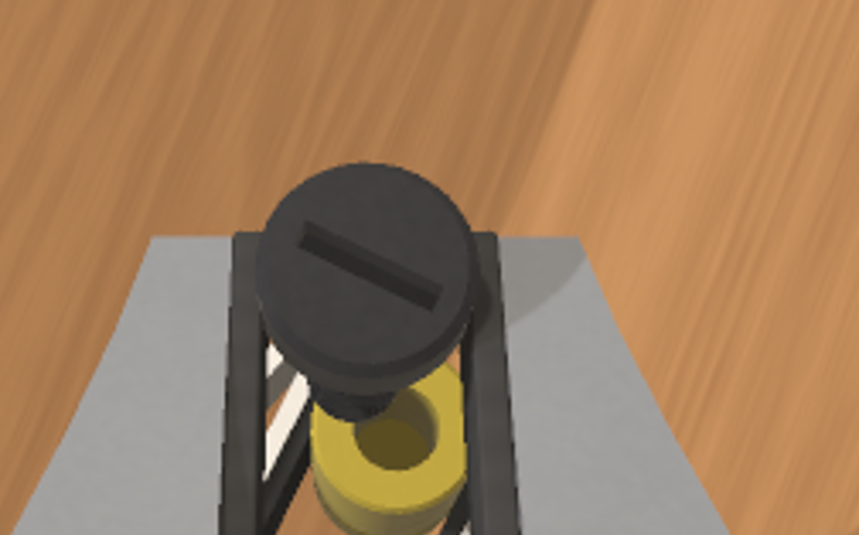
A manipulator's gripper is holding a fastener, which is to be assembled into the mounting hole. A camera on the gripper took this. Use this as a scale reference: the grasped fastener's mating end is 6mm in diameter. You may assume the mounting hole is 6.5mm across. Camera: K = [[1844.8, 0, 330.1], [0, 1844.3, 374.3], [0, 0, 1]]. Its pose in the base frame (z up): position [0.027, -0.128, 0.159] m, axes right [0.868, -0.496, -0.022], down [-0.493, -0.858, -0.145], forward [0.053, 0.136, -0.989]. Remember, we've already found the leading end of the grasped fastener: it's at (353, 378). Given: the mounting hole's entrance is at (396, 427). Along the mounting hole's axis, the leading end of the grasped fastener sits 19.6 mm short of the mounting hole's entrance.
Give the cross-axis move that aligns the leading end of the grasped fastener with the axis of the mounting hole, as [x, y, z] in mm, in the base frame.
[3.2, -1.5, -0.1]
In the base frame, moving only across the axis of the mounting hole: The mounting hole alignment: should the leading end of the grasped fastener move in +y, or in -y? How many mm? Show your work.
Move right ≈ 3.5 mm, along [0.87, -0.50, -0.02]
Move down in the image ≈ -0.3 mm, along [-0.49, -0.87, 0.06]
y: 3.5 × -0.5 + -0.3 × -0.87 = -1.5 mm
Answer: -y, 1.5 mm
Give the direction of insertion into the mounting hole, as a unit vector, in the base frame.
[-0.05, -0.04, -1.00]
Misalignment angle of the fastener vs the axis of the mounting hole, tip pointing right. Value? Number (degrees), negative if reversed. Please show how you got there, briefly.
Tip at (353, 378)
20 mm back along its center line: (364, 292)
If it were straight, that would be at (358, 303)
The difference has a component of 6.2 px right
At about 18.91 px/mm, that's 6.2 / 18.91 = 0.3 mm
Its rear end leans asin(0.3 / 20) = 1° that way, so its tip points left
Answer: -1
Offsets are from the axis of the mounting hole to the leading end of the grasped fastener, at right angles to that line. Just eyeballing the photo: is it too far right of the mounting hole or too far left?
It's too far left.
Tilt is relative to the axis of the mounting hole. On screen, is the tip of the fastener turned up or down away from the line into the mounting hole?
down
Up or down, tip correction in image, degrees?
Up 2°
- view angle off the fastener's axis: 13 degrees
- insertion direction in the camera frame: [0.00, 0.20, 0.98]
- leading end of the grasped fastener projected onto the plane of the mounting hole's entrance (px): (349, 431)
